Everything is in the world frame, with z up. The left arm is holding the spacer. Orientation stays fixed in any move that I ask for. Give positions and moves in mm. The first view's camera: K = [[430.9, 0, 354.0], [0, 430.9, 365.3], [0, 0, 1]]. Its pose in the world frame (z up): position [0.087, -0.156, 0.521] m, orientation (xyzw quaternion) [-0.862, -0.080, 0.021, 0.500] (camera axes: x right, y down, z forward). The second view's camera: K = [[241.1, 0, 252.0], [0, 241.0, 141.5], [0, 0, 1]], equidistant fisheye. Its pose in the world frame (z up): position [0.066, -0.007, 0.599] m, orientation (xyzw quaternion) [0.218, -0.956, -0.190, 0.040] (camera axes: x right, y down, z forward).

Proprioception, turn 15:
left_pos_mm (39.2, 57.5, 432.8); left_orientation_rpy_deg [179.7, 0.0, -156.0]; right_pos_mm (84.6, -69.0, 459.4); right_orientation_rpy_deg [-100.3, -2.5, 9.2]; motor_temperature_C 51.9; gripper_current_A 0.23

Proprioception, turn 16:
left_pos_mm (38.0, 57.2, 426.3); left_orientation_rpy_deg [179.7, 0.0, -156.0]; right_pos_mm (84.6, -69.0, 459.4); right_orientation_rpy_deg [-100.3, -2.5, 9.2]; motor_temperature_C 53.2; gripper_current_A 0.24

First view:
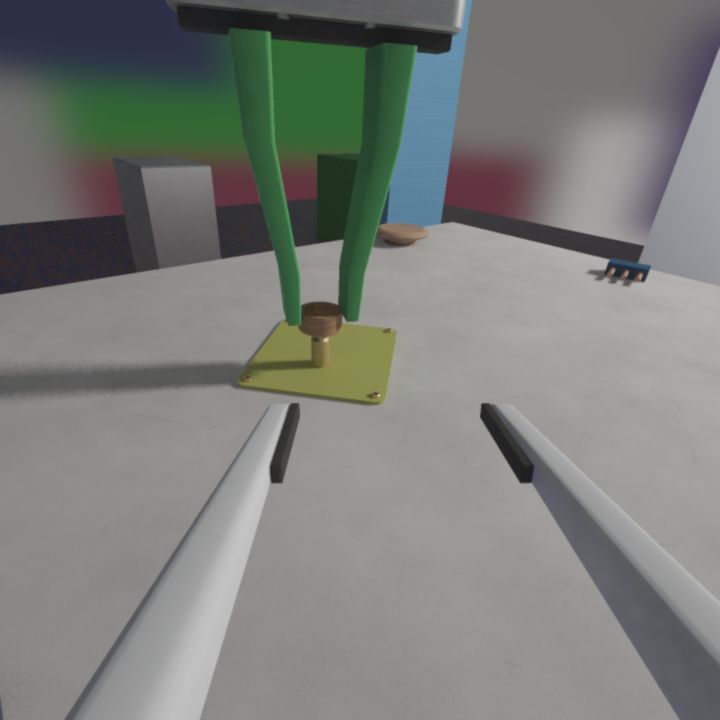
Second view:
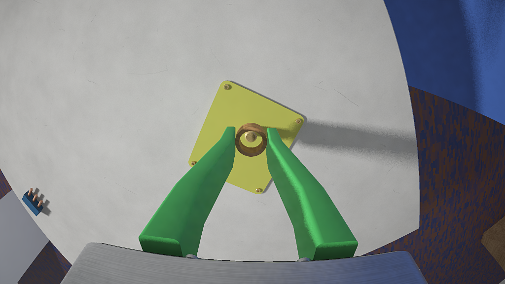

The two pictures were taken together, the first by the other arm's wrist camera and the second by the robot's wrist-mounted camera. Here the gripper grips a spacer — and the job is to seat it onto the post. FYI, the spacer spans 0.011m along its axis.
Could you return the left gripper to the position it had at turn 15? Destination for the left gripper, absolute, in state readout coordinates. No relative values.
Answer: (39.2, 57.5, 432.8)
